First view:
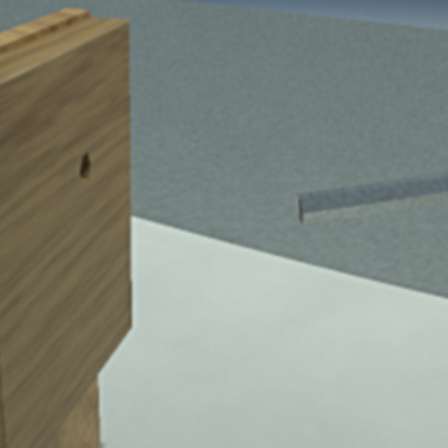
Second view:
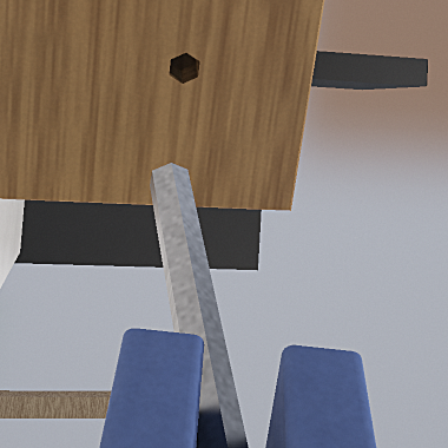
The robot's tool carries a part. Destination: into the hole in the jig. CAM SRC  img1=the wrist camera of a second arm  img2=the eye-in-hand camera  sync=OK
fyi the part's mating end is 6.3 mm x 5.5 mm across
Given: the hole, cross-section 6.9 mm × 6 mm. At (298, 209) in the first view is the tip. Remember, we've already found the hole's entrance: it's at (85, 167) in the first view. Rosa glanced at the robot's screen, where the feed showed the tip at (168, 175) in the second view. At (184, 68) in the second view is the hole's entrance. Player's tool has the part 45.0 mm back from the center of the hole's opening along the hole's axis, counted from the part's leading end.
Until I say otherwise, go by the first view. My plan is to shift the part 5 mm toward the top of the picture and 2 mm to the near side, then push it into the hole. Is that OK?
No. Swing the part's tail end 12 deg toward the bottom of the picture and 14 deg to the near side, pivoting on its tip. Then make that move, and push it straight in.
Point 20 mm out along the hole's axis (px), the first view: (177, 175)
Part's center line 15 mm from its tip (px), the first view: (371, 198)
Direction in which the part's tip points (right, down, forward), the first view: [-0.99, 0.13, -0.03]
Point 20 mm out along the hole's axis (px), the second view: (191, 109)
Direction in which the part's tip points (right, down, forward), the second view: [-0.21, -0.58, 0.78]
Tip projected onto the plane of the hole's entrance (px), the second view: (158, 66)
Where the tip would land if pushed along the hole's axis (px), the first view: (85, 191)
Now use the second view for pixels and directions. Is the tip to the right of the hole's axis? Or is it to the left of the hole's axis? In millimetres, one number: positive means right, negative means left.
-5
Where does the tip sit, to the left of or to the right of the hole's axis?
Left
